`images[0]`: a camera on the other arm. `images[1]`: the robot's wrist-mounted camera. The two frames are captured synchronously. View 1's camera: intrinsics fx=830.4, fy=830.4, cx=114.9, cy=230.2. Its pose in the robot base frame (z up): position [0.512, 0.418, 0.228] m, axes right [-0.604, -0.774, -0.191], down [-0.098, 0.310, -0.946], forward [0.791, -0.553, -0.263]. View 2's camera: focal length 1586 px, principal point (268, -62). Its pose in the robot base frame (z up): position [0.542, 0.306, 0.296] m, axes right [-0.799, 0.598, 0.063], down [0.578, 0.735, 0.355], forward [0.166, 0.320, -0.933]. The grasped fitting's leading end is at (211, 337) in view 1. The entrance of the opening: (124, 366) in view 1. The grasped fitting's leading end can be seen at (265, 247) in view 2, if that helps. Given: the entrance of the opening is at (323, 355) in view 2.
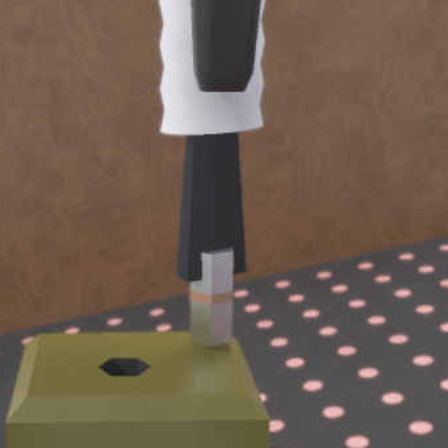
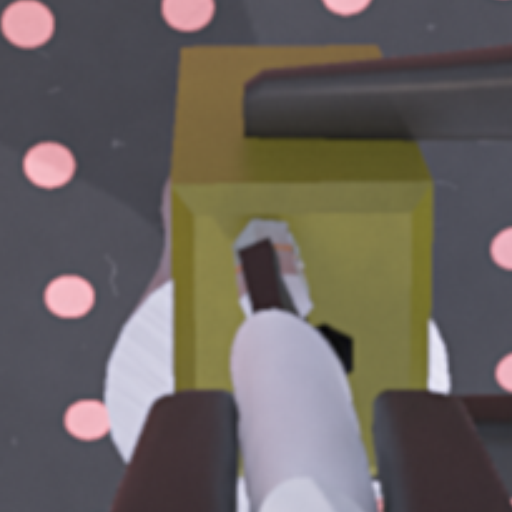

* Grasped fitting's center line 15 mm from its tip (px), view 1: (211, 205)
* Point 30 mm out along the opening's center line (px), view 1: (121, 76)
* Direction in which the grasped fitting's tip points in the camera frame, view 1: [0.03, 0.96, 0.28]
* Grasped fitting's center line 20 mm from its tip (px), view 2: (287, 365)
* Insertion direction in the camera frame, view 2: [-0.03, -0.18, 0.98]
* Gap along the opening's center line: 1.3 mm
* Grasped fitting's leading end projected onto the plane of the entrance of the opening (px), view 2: (264, 240)
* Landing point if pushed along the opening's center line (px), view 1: (210, 348)
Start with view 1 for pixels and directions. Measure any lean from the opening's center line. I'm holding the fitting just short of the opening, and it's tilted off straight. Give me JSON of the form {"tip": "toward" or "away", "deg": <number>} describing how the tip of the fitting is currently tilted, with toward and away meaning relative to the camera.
{"tip": "away", "deg": 2}
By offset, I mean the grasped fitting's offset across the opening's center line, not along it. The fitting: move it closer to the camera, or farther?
Closer
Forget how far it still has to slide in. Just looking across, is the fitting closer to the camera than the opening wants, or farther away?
farther away
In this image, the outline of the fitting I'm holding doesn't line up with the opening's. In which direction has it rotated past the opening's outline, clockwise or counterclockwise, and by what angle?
Counterclockwise, 23°.
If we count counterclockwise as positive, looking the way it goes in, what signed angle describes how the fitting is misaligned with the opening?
23°
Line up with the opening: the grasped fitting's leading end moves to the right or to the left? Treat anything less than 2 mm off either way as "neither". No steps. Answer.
Left
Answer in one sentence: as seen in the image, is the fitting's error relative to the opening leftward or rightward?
Its error is rightward.
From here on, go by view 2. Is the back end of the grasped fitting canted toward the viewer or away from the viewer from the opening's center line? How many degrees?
1° away
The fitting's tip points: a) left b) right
a
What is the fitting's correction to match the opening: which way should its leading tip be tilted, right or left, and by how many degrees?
Right, 2 degrees
